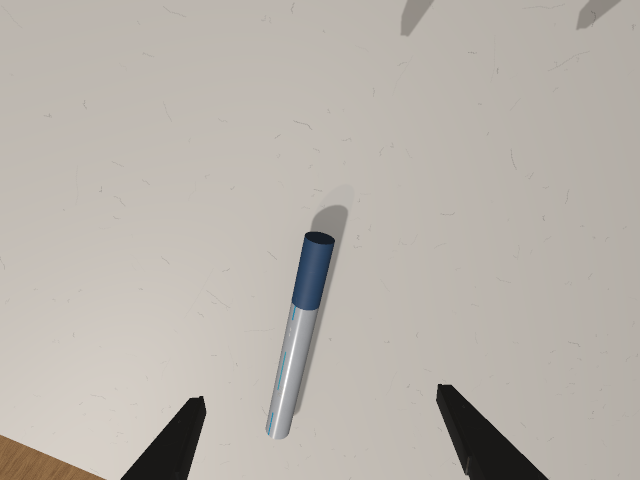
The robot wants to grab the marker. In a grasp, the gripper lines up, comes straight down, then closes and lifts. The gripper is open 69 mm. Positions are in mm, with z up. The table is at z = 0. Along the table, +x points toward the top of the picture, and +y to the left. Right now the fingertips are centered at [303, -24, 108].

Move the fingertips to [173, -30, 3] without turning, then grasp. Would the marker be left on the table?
Yes.

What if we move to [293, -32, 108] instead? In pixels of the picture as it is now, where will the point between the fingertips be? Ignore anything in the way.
[346, 420]

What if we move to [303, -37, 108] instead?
[365, 396]

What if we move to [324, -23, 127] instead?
[318, 393]

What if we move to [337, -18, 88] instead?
[300, 266]

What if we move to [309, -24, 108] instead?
[321, 383]

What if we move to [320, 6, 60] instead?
[240, 271]

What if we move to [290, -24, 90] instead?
[319, 387]
